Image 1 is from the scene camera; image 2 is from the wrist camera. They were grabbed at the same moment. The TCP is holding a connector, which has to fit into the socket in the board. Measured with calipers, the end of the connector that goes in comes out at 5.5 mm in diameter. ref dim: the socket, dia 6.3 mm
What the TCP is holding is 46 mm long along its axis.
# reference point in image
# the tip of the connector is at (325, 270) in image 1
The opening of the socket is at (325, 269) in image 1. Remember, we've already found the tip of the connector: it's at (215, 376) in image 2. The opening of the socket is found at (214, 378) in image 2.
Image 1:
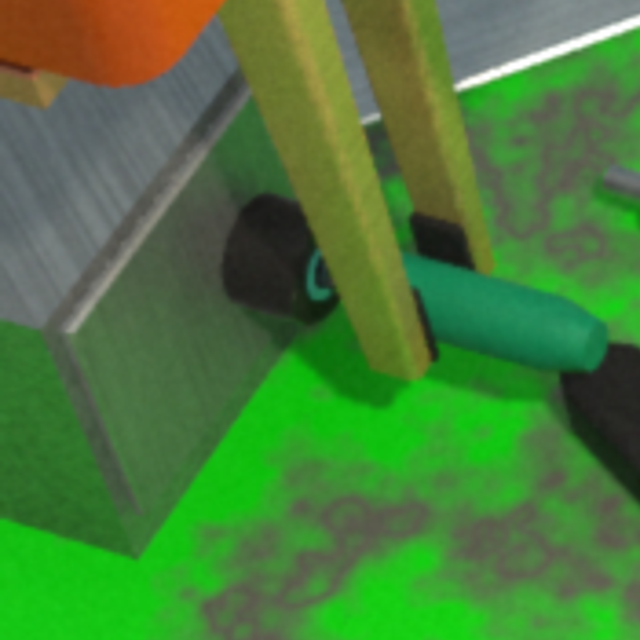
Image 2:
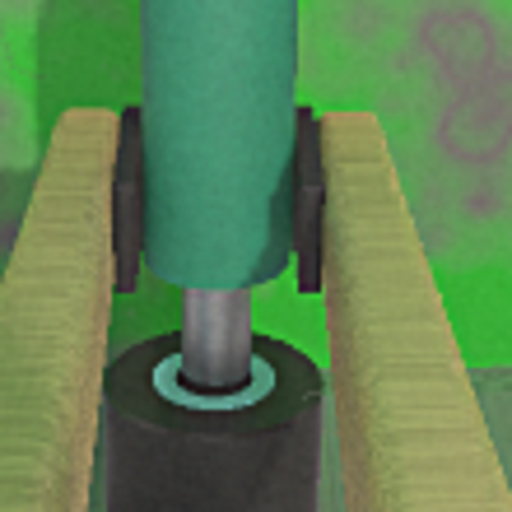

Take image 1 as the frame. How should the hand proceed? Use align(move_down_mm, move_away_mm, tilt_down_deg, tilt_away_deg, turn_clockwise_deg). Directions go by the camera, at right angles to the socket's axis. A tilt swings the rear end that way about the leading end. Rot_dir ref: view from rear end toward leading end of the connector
align(-0.1, 0.1, 0, 0, 0)
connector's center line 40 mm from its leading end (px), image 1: (562, 336)
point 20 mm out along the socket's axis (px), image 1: (442, 302)
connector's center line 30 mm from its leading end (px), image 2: (219, 25)
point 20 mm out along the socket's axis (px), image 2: (216, 150)
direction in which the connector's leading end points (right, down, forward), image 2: [0.01, 0.97, 0.26]
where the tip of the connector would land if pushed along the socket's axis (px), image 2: (215, 378)
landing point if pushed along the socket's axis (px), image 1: (324, 269)
